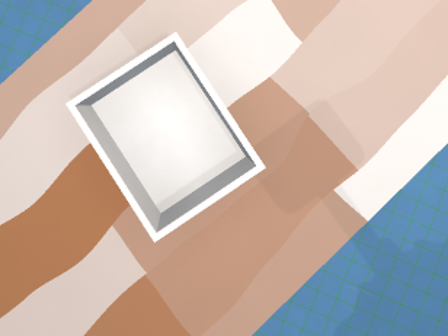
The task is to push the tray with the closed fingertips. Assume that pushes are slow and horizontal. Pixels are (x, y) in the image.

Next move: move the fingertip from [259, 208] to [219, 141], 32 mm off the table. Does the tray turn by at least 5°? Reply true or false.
true

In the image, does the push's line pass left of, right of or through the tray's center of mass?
Right of it

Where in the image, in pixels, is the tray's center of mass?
[167, 132]

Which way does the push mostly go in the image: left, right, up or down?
up
